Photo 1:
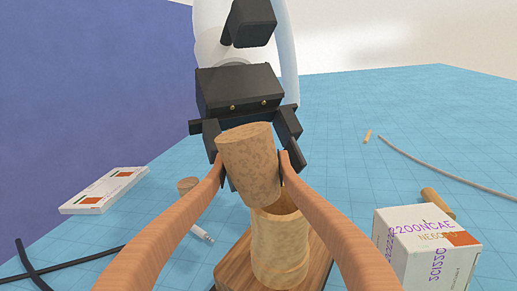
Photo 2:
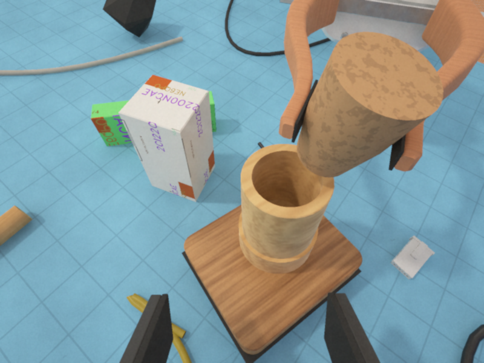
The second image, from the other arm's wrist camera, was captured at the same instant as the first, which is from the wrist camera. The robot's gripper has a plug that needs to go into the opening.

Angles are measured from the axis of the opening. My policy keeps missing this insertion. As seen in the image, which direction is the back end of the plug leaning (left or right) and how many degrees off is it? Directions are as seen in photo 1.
Left, 13 degrees

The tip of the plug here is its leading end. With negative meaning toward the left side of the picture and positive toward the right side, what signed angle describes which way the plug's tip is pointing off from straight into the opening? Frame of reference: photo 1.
+13°

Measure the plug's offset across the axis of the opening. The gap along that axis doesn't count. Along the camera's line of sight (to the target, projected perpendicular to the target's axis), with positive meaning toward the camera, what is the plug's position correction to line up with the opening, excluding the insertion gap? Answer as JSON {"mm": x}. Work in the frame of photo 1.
{"mm": -10.7}

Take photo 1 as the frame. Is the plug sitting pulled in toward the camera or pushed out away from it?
Pulled in toward the camera, 10.7 mm.

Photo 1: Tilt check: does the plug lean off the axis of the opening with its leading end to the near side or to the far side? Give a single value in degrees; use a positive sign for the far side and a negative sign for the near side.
-6

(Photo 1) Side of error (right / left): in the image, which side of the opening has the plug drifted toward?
Left

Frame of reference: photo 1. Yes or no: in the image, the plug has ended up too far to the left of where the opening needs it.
Yes
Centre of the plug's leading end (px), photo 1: (262, 196)
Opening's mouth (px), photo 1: (279, 199)
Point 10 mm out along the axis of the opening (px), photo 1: (279, 187)
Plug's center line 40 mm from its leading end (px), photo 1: (244, 137)
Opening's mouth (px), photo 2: (287, 176)
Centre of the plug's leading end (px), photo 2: (323, 152)
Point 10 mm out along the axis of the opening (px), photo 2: (289, 162)
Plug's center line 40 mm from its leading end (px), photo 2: (379, 82)
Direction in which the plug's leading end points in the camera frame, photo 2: [-0.15, 0.42, 0.90]
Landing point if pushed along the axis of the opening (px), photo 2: (318, 168)
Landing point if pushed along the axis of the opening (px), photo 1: (262, 209)
